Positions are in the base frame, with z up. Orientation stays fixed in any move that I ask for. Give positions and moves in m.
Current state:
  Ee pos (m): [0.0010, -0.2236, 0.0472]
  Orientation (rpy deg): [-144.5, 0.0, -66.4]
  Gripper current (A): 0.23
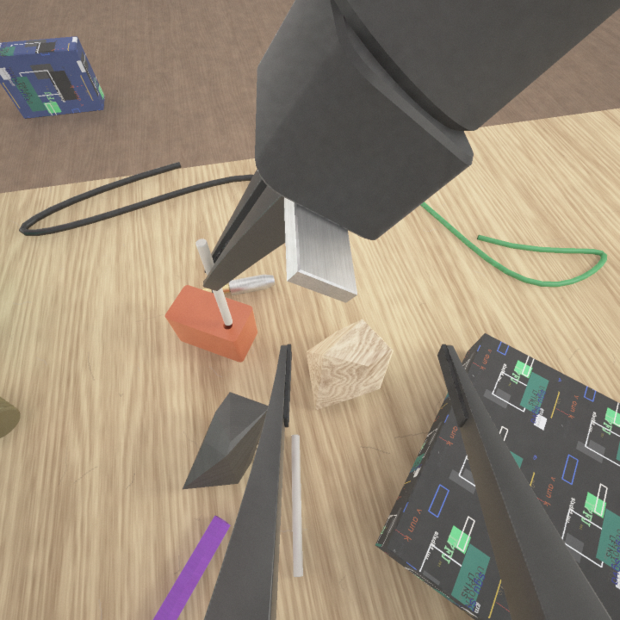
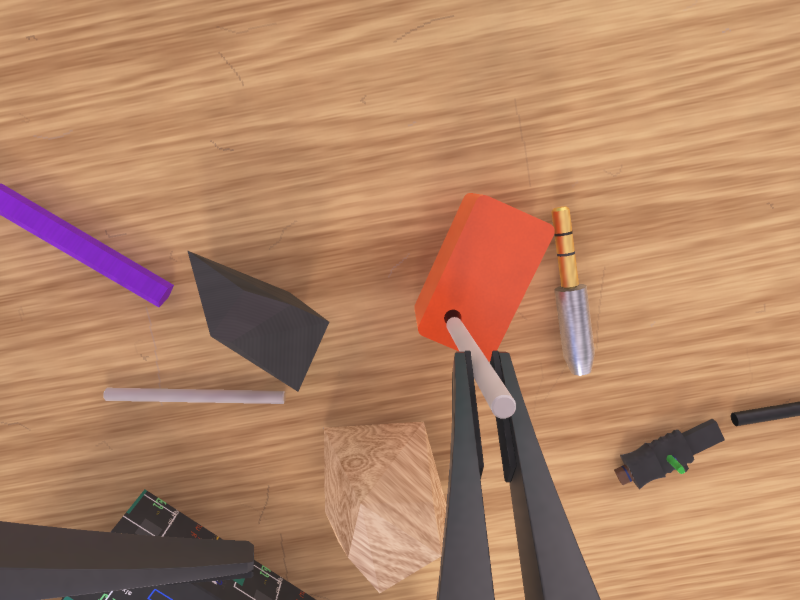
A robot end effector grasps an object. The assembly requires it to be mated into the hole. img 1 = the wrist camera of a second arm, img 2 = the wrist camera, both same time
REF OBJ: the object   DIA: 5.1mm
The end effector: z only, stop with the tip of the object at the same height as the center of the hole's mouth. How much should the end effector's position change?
[0.0000, 0.0000, -0.0040]
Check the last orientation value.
[-144.5, 0.0, -66.4]
